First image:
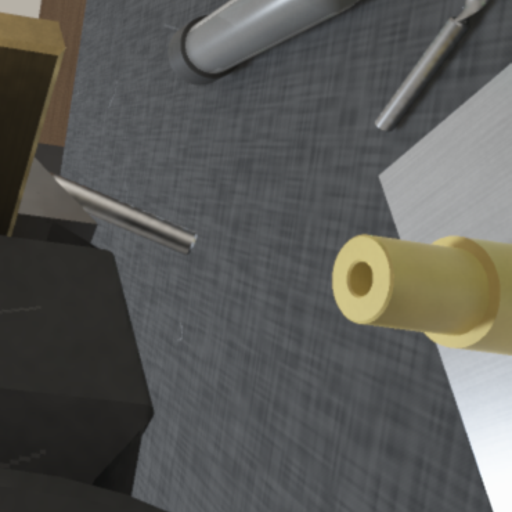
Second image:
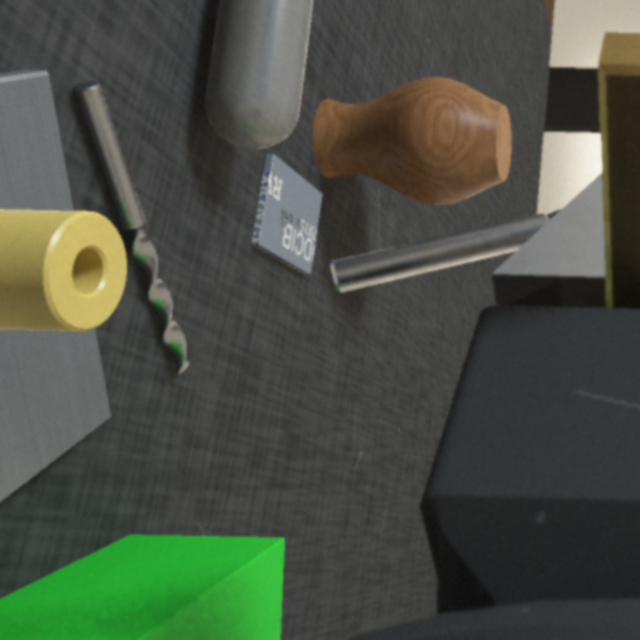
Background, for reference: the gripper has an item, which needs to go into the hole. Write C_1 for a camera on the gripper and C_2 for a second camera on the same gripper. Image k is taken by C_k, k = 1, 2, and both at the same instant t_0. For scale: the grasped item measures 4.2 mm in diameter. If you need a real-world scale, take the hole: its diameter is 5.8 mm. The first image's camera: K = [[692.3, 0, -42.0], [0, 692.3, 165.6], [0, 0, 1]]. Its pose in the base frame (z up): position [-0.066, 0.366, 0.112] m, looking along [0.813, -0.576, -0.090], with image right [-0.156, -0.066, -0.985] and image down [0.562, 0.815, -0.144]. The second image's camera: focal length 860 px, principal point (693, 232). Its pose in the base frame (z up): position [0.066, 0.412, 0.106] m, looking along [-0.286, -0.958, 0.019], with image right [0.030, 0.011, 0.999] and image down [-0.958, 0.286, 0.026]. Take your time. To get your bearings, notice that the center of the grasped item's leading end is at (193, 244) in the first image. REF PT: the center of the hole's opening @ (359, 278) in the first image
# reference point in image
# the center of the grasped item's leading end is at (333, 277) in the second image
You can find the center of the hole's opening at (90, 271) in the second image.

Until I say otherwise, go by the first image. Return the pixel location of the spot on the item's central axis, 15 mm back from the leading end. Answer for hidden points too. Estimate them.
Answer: (106, 208)
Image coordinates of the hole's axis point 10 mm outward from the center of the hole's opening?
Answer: (303, 270)
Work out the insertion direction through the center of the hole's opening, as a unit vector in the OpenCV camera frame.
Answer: [0.99, 0.14, 0.09]
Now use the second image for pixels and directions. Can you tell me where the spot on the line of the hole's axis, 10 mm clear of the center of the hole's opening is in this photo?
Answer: (172, 273)
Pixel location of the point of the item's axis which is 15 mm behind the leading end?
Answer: (452, 249)
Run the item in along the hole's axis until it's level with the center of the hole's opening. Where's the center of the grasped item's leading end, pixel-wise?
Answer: (99, 271)
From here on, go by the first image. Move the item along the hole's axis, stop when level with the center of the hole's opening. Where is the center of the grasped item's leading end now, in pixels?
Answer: (359, 267)
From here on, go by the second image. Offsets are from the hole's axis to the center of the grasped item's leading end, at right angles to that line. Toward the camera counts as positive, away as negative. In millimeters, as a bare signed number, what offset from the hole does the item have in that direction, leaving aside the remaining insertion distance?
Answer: -2
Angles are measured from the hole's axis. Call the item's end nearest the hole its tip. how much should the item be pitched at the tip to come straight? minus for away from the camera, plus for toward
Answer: -20°
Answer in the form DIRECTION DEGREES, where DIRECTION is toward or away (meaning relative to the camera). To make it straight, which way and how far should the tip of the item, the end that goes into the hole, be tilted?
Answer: away 20
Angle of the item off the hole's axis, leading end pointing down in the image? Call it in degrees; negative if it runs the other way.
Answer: +16
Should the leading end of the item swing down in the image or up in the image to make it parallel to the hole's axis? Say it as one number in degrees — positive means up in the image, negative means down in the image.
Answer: +16
